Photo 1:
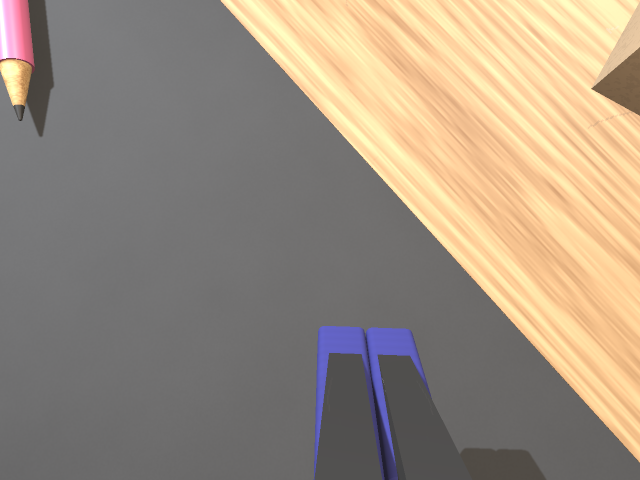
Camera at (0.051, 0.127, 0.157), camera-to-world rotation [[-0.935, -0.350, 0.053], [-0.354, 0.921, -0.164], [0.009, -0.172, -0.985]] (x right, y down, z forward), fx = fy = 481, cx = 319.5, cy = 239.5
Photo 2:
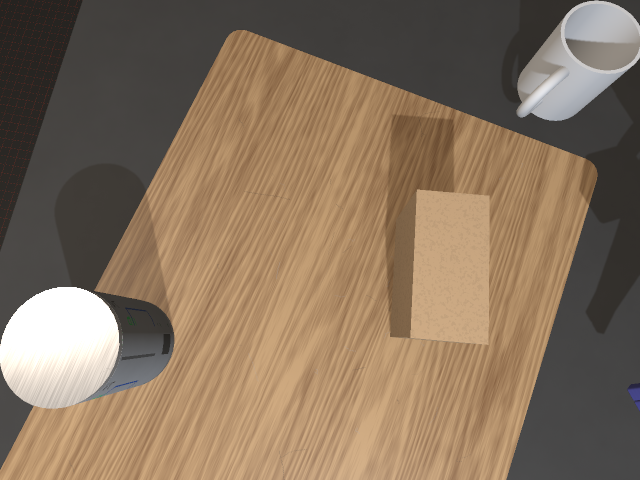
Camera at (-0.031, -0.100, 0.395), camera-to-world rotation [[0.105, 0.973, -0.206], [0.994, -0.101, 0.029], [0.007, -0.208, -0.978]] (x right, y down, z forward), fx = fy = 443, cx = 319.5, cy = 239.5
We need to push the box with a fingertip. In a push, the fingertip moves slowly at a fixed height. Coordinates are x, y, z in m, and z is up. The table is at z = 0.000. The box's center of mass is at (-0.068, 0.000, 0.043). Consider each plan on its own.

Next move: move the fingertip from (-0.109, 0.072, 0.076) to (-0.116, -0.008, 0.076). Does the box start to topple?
No.

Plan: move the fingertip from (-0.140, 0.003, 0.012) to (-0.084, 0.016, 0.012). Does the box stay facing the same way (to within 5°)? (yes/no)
no

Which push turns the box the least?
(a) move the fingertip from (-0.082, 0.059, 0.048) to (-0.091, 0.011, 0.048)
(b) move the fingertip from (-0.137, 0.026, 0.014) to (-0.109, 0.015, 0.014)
(b)

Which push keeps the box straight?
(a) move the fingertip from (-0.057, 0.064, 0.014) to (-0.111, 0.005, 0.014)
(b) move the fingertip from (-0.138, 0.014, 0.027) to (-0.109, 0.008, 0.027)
(b)
